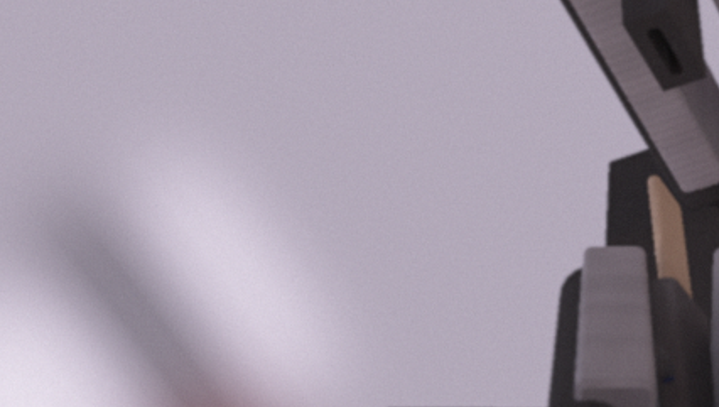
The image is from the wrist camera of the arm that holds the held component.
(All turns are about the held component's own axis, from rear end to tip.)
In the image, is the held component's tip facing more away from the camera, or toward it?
away
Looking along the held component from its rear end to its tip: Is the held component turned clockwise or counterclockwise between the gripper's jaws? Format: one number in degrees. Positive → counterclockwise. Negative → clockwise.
26
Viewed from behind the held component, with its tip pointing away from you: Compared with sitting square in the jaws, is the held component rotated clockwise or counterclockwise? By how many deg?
26° counterclockwise
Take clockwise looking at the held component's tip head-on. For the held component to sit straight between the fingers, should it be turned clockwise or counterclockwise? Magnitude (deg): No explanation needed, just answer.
26° counterclockwise
